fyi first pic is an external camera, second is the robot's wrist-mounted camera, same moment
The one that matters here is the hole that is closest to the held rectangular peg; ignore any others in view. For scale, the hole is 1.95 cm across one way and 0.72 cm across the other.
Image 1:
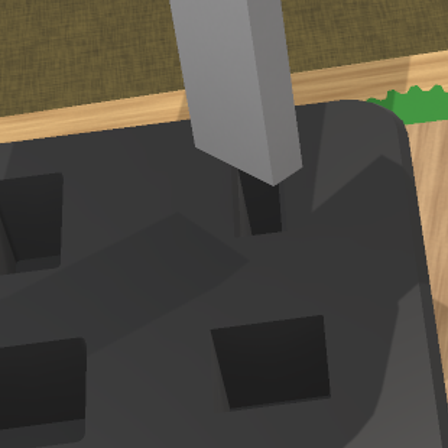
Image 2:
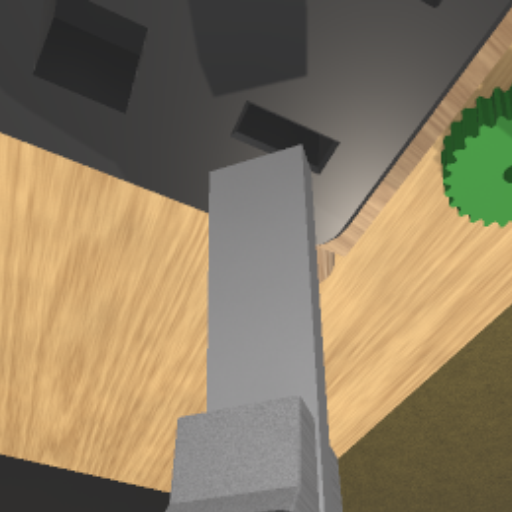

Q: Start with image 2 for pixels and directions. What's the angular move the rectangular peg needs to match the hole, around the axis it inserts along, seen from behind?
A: 43 degrees clockwise
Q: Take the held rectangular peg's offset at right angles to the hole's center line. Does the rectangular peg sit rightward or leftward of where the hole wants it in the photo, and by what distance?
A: Leftward, 4.5 mm
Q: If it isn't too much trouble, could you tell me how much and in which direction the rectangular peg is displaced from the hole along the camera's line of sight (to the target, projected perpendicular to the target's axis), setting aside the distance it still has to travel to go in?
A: 1.7 mm toward the camera
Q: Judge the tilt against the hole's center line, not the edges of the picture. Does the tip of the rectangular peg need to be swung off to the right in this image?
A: Yes.
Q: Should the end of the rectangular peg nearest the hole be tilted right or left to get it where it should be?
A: right
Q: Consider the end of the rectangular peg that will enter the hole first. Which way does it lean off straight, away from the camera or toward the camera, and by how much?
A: Toward the camera, 4°
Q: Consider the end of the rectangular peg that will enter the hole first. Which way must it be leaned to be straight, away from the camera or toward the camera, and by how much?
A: Away from the camera, 4°
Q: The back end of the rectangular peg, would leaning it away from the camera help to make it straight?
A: No
